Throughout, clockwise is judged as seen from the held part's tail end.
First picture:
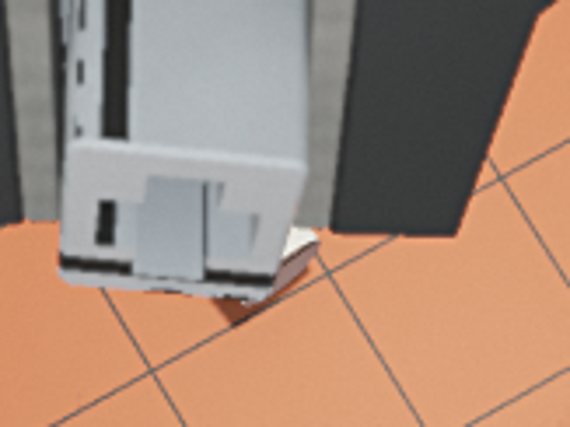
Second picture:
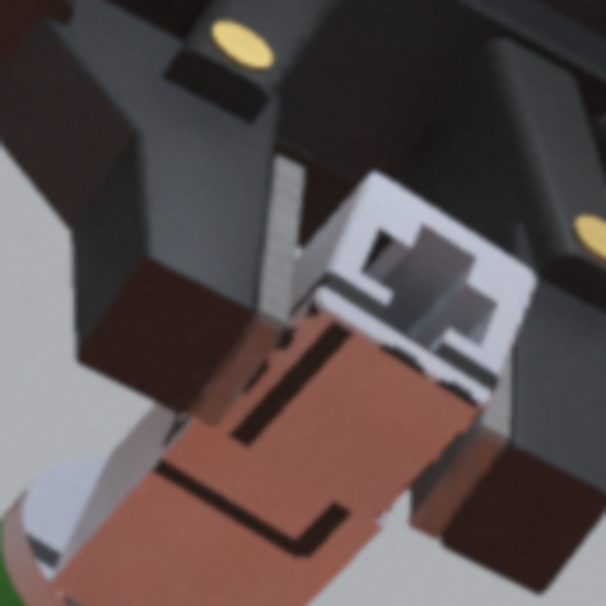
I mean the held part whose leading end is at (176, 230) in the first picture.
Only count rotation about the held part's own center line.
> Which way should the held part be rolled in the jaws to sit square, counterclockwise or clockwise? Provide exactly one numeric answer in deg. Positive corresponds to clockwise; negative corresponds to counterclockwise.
6
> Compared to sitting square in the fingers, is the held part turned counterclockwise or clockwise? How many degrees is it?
counterclockwise, 6°
